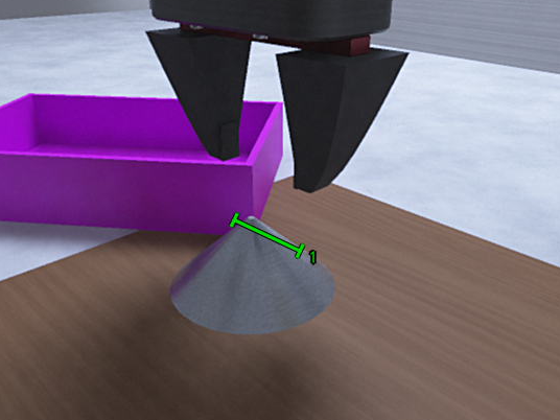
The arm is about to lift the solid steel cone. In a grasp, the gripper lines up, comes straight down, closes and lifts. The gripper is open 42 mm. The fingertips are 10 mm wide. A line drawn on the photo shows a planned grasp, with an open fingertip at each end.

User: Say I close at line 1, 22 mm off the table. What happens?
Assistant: It slips out of the fingers as they lift.
